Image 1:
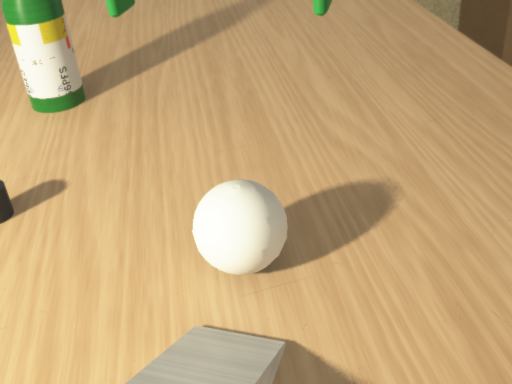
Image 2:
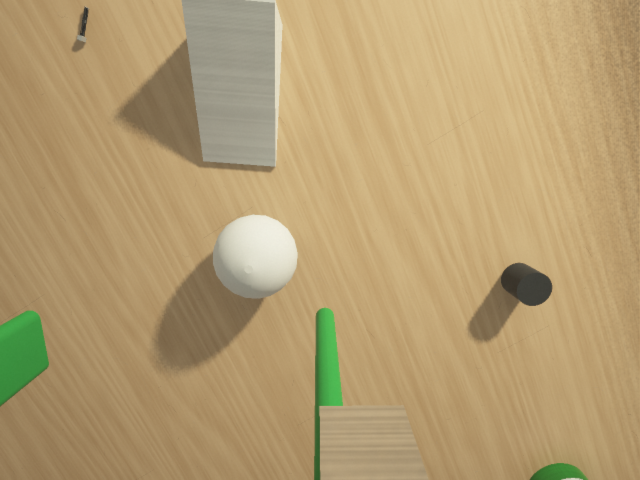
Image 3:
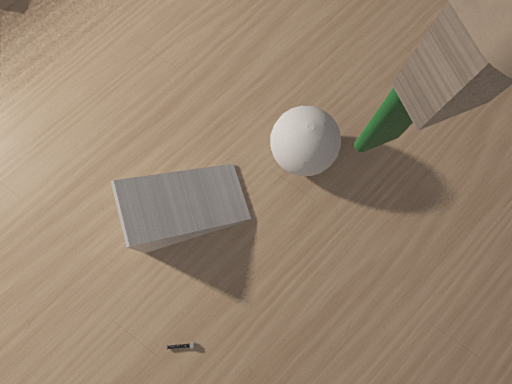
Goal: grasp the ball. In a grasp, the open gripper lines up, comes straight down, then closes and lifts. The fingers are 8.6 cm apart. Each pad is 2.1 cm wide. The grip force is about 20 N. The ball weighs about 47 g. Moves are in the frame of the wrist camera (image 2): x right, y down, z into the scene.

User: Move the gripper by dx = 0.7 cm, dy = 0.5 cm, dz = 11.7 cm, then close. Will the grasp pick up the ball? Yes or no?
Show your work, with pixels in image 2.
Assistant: Open fingertips: [190, 299] and [328, 297]
Their height above the table: 3.9 cm
Way in: clear.
The fingers overlap it by 1.1 cm from their tips.
They meet a corner or a slope.
That's too steep for friction to hold.
Answer: No
